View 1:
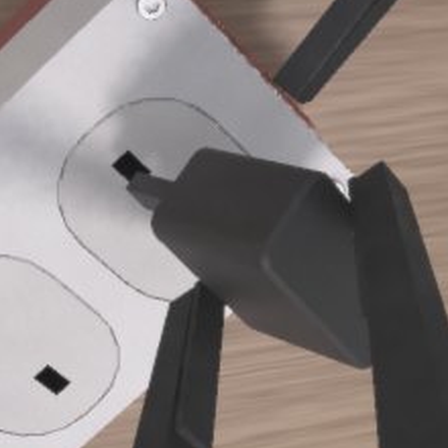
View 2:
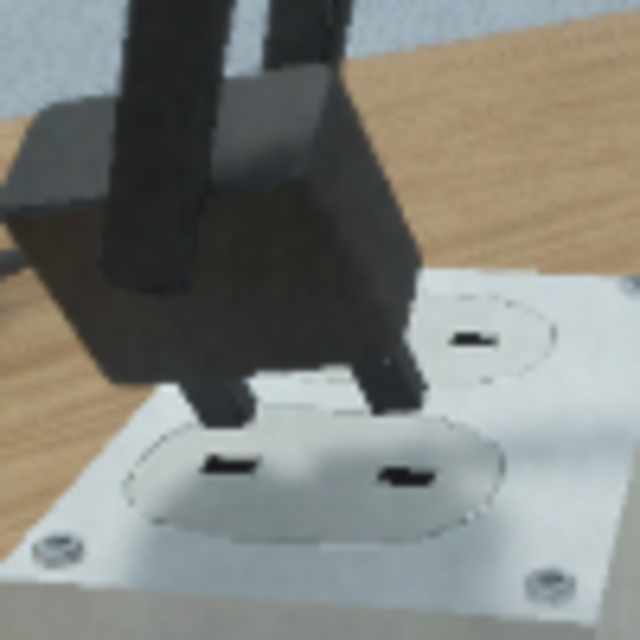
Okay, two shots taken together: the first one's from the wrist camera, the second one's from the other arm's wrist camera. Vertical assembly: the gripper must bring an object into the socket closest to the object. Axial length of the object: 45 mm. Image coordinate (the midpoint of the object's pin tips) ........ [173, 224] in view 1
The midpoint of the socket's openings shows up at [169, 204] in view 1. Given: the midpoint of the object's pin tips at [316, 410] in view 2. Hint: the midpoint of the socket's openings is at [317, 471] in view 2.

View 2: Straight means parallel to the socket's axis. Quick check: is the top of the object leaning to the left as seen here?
Yes.

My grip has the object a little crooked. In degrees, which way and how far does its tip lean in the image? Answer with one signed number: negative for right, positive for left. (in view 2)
-19°

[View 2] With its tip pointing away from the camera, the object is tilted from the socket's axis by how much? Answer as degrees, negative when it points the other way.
23

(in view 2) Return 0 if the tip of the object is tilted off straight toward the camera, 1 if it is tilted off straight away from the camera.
1

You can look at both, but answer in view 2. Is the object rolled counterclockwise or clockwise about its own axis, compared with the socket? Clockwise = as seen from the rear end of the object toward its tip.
Clockwise

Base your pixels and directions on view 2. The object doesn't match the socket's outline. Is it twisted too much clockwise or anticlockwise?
clockwise

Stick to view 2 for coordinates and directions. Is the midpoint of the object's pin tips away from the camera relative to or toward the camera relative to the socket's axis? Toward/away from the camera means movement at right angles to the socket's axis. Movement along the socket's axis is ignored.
Away

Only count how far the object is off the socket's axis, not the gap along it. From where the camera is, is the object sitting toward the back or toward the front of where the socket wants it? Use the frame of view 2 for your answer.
back
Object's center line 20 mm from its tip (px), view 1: [242, 245]
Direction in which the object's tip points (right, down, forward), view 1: [-0.69, -0.12, 0.71]
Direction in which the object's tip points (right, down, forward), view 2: [0.25, 0.69, 0.68]
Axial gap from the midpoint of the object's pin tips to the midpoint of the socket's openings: 7.6 mm
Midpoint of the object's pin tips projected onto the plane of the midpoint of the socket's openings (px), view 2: [319, 467]
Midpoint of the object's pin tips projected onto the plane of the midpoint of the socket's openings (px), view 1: [166, 207]

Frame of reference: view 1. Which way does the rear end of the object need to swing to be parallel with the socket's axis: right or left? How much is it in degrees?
29° left
